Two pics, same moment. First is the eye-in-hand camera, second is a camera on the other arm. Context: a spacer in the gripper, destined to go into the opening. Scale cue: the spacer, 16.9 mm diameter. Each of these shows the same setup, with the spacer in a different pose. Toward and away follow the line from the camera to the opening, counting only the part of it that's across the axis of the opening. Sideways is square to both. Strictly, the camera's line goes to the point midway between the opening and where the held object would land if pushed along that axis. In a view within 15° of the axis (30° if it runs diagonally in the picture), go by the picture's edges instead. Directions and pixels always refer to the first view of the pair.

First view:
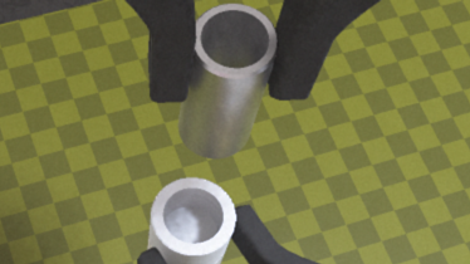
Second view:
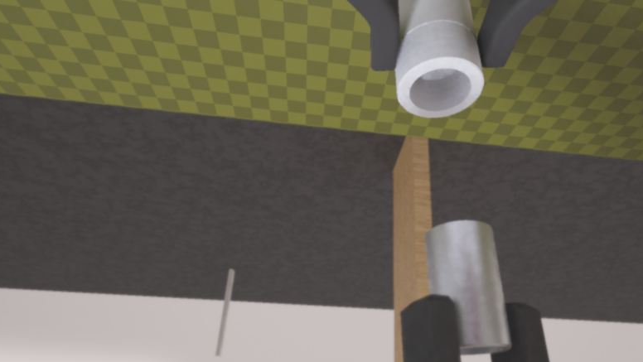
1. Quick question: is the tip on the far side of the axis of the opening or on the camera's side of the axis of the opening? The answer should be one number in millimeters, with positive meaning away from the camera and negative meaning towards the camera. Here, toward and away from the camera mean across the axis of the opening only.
0.0

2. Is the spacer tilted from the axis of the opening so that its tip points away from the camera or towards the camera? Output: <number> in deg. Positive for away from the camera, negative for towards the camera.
0.0

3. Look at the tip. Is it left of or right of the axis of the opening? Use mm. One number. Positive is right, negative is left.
0.0

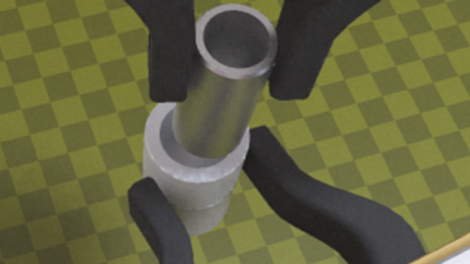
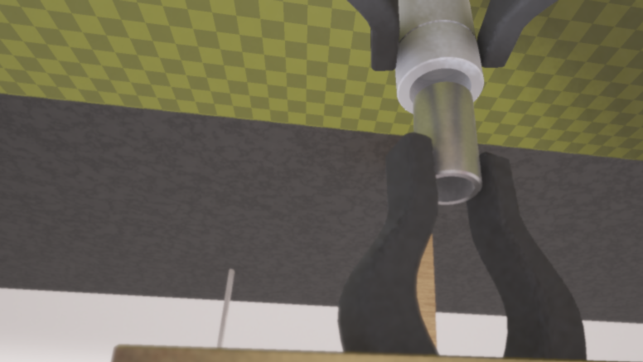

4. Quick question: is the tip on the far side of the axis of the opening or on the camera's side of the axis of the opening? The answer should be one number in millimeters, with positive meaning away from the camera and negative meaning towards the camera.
-2.0

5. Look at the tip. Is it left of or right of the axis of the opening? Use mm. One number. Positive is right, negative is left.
2.1

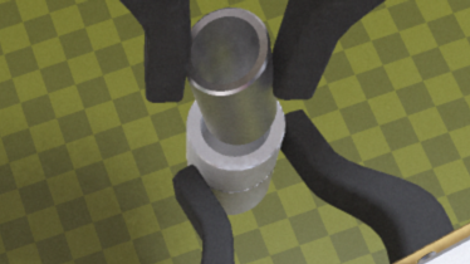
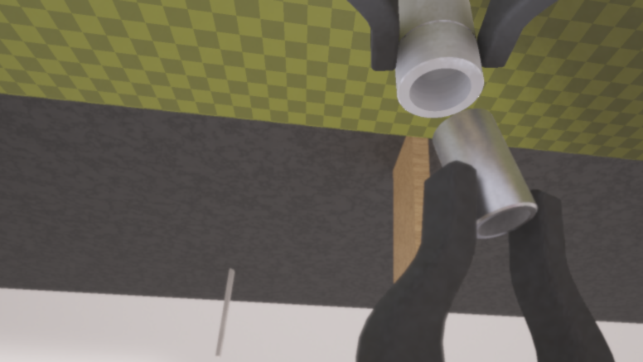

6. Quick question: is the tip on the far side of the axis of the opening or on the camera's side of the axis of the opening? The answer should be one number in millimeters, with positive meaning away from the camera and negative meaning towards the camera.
-6.6

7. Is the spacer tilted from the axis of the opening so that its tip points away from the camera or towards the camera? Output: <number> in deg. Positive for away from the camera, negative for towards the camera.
9.1

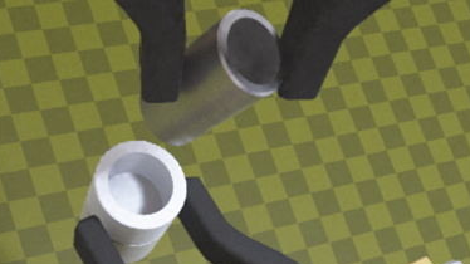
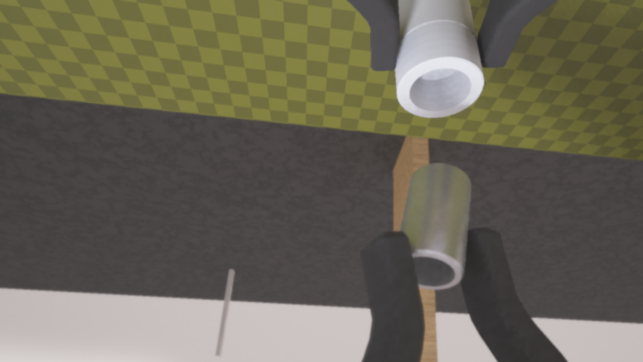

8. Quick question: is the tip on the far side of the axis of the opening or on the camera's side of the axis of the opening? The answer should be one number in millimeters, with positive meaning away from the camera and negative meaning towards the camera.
4.2

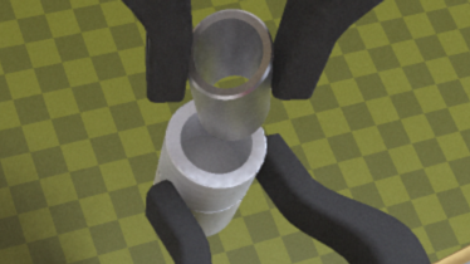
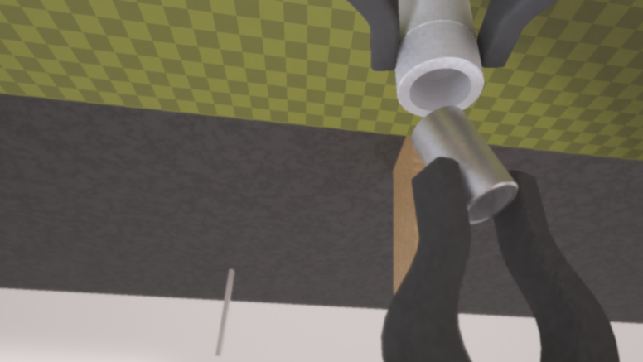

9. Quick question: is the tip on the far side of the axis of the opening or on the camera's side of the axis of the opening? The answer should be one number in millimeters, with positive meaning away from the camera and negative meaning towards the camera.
1.9

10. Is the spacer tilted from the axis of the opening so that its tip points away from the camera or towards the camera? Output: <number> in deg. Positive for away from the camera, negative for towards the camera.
20.0

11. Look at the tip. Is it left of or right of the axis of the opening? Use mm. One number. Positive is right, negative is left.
0.5
